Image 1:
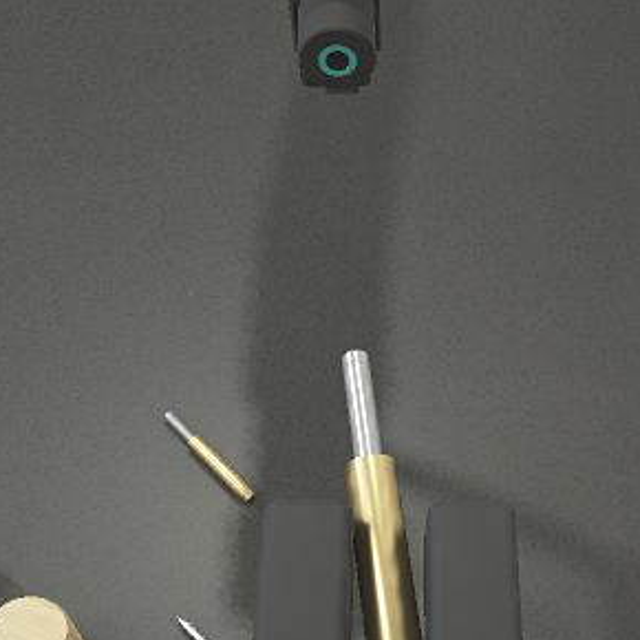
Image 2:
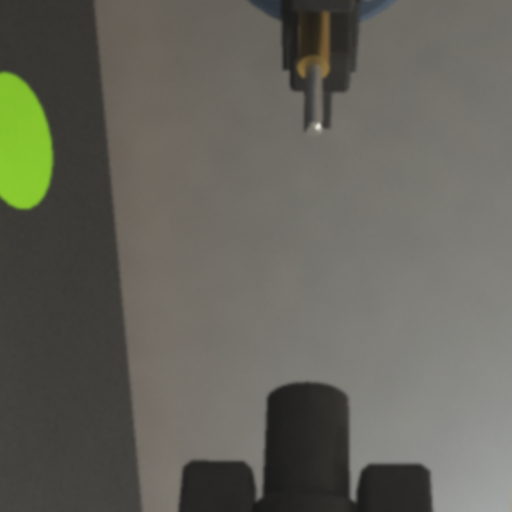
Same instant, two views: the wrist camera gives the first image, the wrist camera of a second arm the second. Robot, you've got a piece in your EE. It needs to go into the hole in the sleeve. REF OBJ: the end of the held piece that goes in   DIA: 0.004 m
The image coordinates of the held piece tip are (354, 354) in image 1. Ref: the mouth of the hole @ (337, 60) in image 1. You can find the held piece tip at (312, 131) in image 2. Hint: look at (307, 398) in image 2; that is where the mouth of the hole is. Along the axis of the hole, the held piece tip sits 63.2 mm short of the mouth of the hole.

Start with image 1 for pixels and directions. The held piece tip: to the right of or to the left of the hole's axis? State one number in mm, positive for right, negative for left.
1.8
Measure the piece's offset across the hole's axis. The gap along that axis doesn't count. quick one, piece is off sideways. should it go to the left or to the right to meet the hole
to the left
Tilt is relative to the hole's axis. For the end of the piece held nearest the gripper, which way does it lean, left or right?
right
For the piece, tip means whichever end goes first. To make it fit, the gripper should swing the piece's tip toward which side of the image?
Right
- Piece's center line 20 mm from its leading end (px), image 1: (371, 478)
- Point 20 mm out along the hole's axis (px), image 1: (339, 140)
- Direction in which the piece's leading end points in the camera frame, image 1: [-0.15, -0.87, 0.47]
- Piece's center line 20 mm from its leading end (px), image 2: (313, 61)
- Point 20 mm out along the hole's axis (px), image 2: (309, 303)
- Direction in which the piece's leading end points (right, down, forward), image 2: [-0.01, 0.93, -0.36]
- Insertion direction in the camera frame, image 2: [-0.01, 0.89, -0.45]
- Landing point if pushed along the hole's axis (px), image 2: (307, 394)
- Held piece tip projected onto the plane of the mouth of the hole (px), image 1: (347, 60)
